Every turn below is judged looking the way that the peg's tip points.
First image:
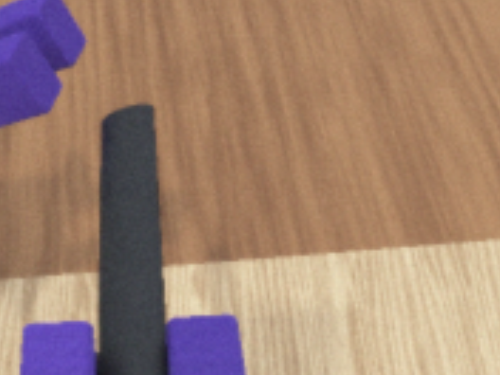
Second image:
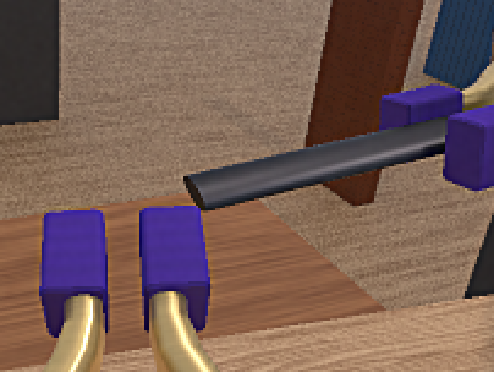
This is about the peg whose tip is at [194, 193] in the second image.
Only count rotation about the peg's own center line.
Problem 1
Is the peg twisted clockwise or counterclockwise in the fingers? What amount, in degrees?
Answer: counterclockwise, 19°
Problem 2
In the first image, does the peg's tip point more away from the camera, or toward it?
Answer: away
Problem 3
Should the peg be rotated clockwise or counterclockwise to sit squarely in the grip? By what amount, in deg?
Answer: clockwise, 19°
